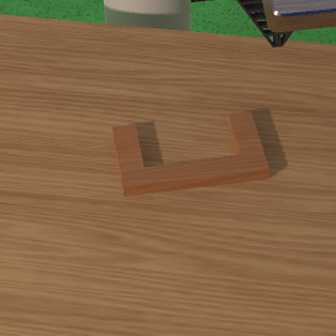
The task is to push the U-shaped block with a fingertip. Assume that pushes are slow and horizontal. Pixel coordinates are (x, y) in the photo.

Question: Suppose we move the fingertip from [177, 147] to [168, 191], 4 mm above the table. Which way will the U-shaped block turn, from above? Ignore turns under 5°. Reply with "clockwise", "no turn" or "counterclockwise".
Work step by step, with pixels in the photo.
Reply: In the photo, it goes mostly down.
The center of mass is at [191, 160].
The push's line passes left of the center of mass.
Pushing down, left of the center of mass, turns it counterclockwise.
Answer: counterclockwise
